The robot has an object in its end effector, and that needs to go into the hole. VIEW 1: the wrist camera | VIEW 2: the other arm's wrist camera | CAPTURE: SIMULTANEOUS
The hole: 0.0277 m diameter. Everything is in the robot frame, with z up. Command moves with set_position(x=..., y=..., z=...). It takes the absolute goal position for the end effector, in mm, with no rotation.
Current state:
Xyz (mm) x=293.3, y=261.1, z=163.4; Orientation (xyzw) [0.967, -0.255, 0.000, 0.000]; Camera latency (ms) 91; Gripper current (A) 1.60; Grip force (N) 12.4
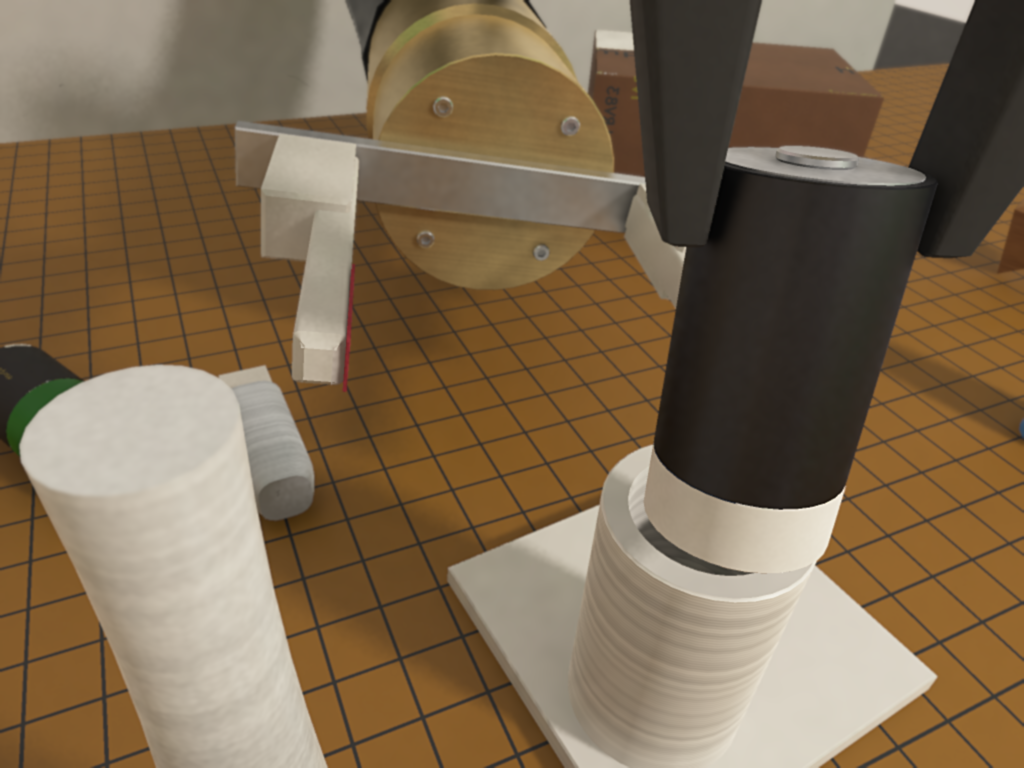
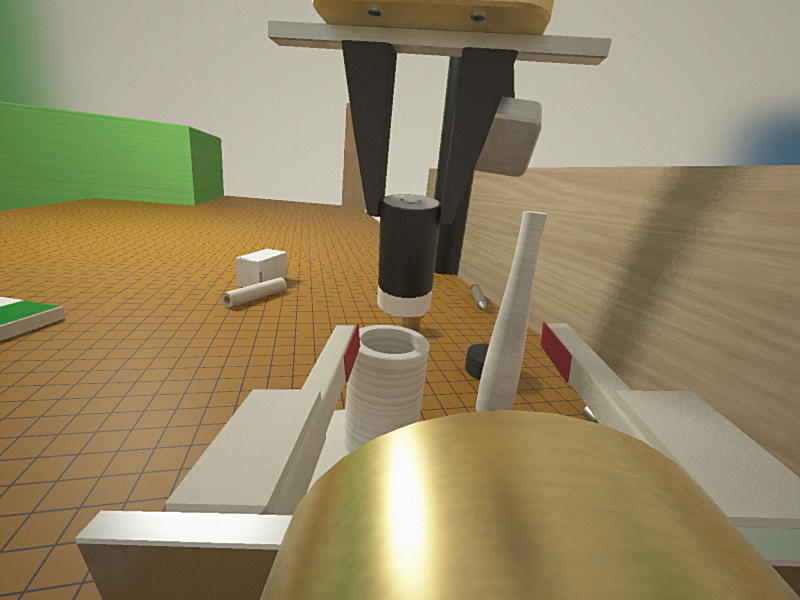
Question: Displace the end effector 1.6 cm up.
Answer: set_position(x=293.3, y=261.1, z=179.4)
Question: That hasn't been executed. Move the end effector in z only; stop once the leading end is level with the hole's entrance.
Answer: set_position(x=293.3, y=261.1, z=149.4)
